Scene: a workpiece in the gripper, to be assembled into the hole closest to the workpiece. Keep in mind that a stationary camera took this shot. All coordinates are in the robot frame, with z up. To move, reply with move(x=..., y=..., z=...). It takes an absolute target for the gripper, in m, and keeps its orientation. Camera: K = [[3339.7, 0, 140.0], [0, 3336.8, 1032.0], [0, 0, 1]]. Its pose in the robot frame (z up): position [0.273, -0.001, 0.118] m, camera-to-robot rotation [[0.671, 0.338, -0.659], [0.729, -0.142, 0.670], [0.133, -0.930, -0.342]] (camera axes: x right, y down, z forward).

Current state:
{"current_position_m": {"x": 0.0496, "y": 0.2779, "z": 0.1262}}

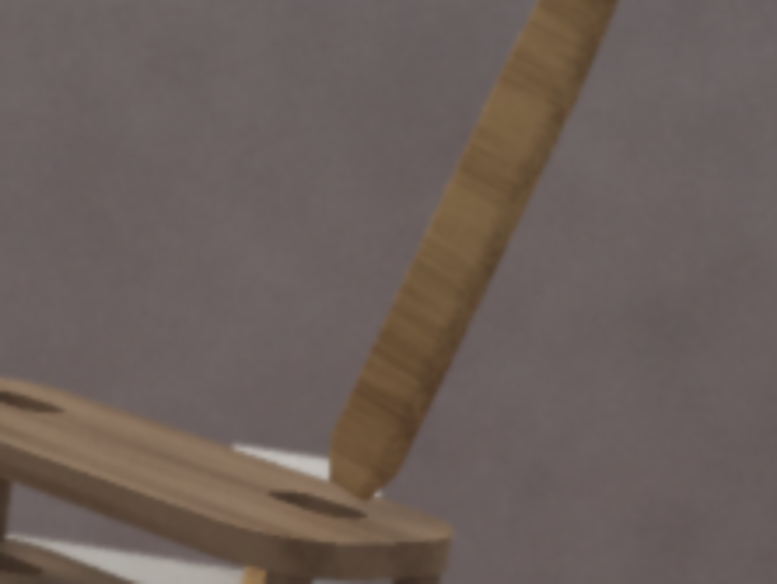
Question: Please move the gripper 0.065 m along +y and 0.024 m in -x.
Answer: move(x=0.0256, y=0.3429, z=0.1262)
